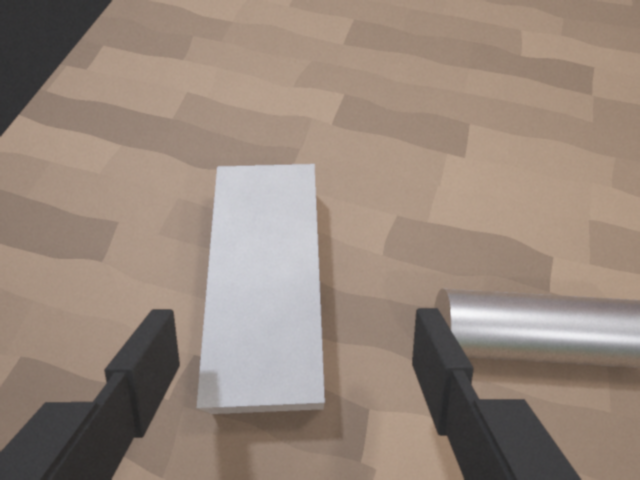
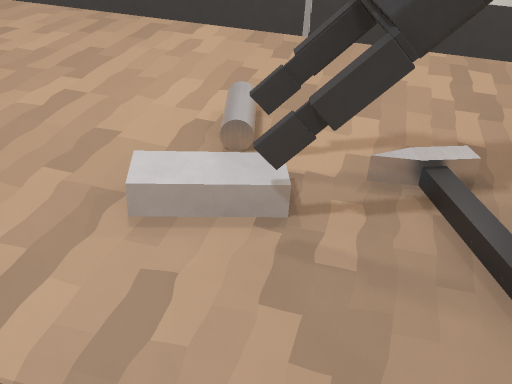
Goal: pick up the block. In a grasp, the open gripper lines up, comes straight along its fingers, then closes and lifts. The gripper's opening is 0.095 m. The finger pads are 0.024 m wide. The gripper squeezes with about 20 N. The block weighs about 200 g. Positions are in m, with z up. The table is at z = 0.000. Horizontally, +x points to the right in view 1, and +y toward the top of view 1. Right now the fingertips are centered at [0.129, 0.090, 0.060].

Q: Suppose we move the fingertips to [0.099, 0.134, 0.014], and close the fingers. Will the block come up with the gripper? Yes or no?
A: Yes

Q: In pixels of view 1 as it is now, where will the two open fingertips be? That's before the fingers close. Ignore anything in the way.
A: [158, 277] and [332, 276]

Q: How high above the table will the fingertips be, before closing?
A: 0.014 m

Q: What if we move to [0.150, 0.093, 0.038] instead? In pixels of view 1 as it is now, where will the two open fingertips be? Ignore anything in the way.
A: [238, 342] and [448, 341]

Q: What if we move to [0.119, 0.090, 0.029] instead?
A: [175, 354] and [378, 353]

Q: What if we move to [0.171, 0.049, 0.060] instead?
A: [278, 452] and [542, 450]

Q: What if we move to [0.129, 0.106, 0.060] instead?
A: [183, 299] and [409, 298]

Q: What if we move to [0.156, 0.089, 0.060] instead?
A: [244, 339] and [479, 338]

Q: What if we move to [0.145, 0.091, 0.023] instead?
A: [233, 354] and [430, 353]
